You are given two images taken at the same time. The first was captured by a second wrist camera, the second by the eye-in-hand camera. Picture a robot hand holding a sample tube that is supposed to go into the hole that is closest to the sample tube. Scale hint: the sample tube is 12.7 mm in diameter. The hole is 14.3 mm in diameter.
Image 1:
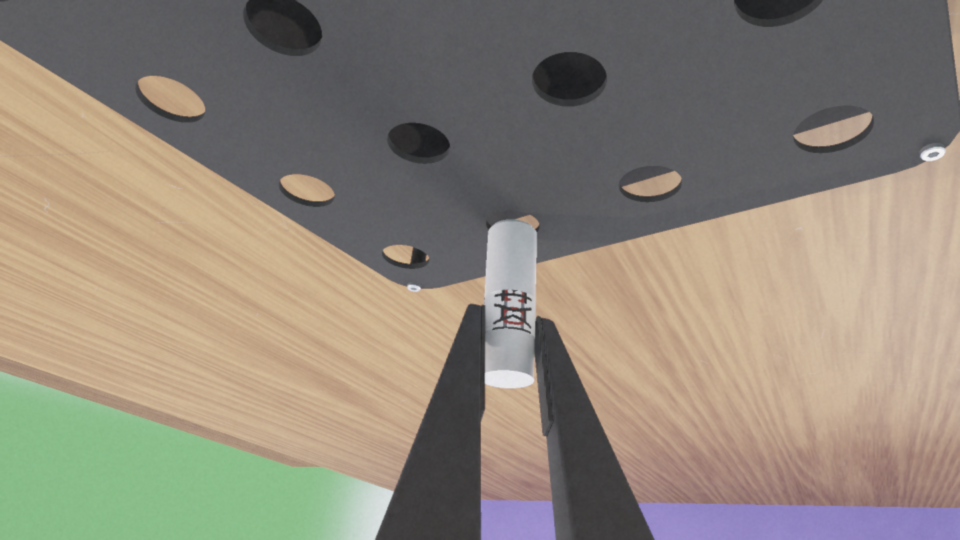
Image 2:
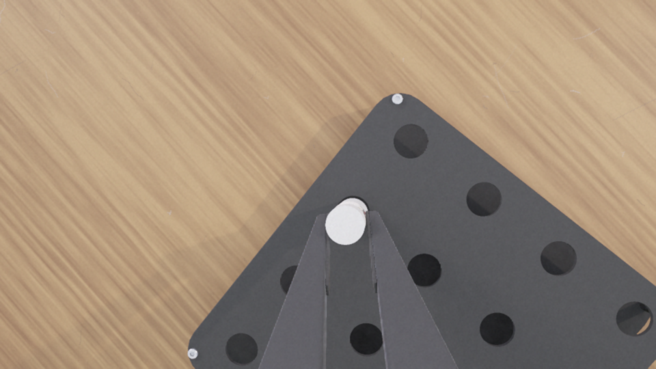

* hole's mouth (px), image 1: (512, 225)
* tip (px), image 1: (512, 230)
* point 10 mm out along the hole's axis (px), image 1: (509, 258)
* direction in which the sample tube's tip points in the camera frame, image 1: [0.06, -0.88, 0.47]
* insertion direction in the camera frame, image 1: [0.10, -0.88, 0.47]
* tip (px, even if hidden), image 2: (352, 213)
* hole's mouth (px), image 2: (352, 212)
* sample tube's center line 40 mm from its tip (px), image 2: (345, 224)
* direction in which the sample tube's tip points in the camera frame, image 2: [0.12, -0.03, 0.99]
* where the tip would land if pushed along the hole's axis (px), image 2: (352, 213)
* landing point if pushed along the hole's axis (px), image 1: (513, 225)
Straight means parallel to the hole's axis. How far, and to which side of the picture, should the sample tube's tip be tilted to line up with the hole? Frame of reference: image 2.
2.2° to the left
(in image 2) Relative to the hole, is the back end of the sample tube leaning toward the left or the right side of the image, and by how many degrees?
Toward the left side, 2.2 degrees
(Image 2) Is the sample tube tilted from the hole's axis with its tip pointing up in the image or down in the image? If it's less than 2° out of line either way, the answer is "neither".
neither
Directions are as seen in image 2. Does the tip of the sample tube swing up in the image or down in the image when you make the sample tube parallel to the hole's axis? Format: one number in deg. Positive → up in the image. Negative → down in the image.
-0.3
